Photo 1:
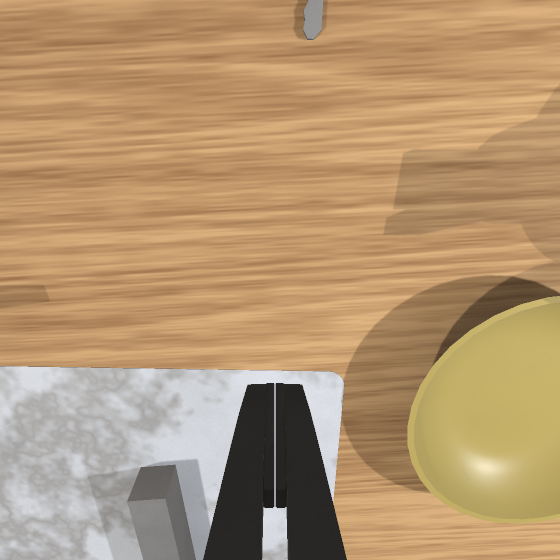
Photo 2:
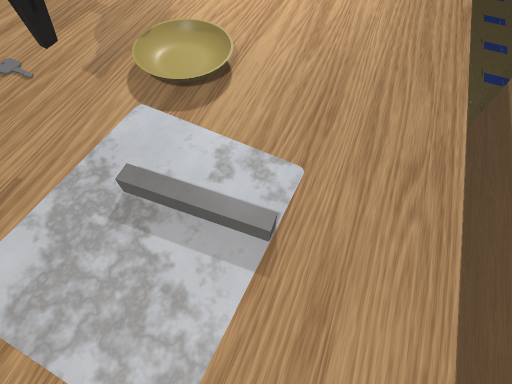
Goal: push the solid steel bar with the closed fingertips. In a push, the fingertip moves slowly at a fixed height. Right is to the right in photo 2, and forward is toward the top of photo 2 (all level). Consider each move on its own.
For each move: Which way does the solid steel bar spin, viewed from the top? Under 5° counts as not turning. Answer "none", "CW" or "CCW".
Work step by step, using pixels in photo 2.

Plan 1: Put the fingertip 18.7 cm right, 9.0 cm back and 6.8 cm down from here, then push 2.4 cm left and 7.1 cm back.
Center of mass: [195, 201]
Path: [248, 167] to [218, 233]
Looking along the push, its line passes 3.3 cm left of the center of mass.
Pushing on the left turns it clockwise.
Answer: CW

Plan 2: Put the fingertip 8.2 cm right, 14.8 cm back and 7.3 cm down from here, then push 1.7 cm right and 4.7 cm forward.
Center of mass: [195, 201]
Path: [129, 221] to [157, 178]
Looking along the push, its line passes 4.7 cm left of the center of mass.
Pushing on the left turns it clockwise.
Answer: CW

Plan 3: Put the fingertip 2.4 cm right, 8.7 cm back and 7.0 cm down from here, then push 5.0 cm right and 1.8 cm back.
Center of mass: [195, 201]
Path: [83, 164] to [130, 180]
Looking along the push, its line passes 0.1 cm right of the center of mass.
That leaves almost no lever to turn it.
Answer: none

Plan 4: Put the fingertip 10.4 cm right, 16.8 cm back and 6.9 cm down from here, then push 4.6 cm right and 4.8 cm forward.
Center of mass: [195, 201]
Path: [148, 241] to [207, 193]
Looking along the push, its line passes 0.2 cm right of the center of mass.
That leaves almost no lever to turn it.
Answer: none
